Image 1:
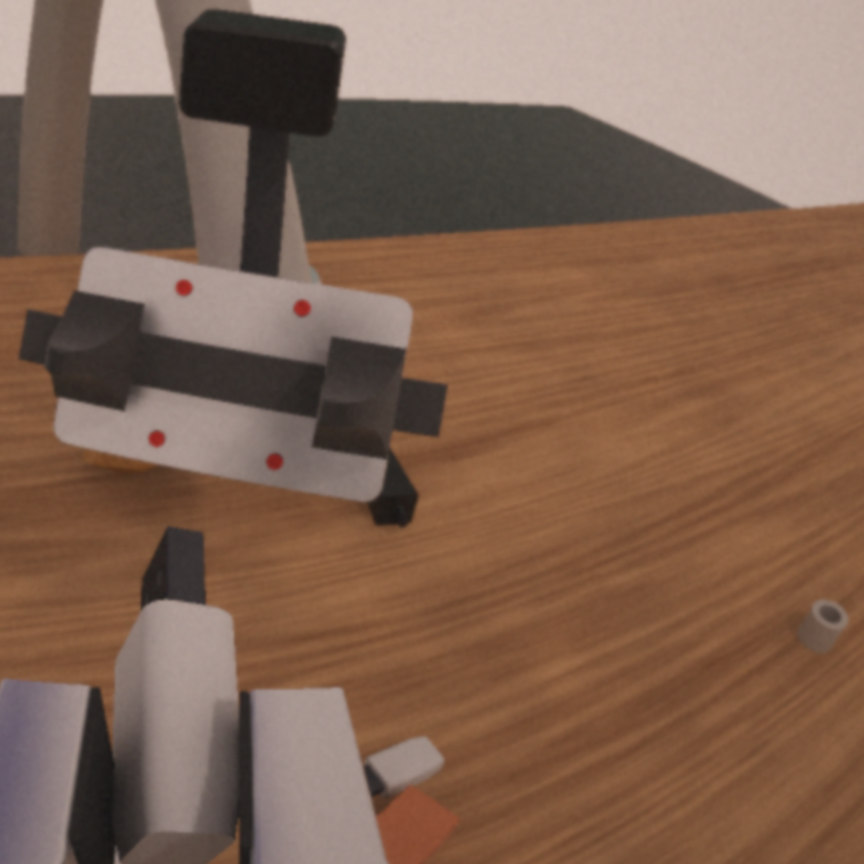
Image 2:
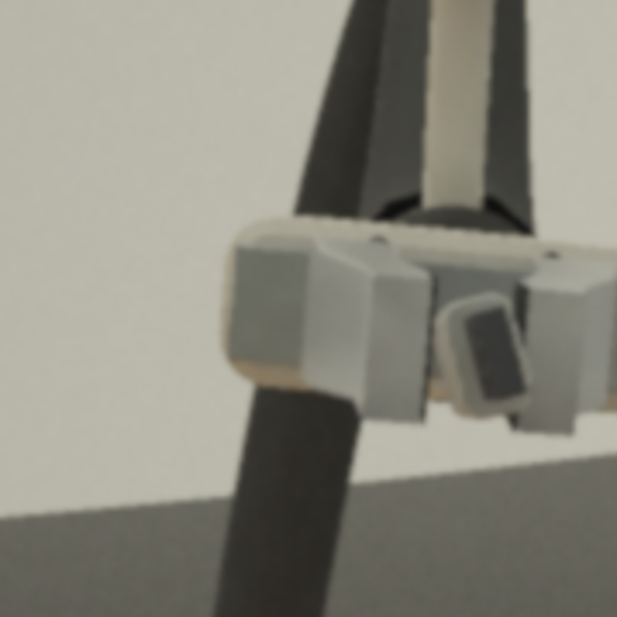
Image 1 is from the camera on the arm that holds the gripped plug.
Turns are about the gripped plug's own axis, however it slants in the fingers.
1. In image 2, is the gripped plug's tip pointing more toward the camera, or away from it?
toward
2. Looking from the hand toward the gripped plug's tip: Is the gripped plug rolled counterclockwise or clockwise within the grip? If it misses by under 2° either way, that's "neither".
clockwise
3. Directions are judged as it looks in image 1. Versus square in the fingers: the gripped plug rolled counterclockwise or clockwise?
clockwise
